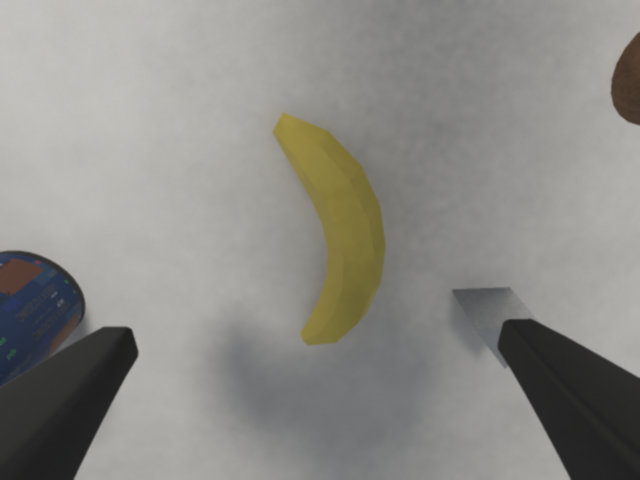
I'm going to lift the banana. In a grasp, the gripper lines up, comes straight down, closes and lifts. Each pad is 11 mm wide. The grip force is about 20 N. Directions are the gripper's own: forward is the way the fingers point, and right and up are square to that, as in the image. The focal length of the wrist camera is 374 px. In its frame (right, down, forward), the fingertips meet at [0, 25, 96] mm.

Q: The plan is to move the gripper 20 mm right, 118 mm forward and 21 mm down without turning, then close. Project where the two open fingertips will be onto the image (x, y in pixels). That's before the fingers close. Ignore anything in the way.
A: [268, 226] and [434, 223]

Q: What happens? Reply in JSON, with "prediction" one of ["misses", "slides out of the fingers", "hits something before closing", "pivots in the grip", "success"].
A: {"prediction": "success"}
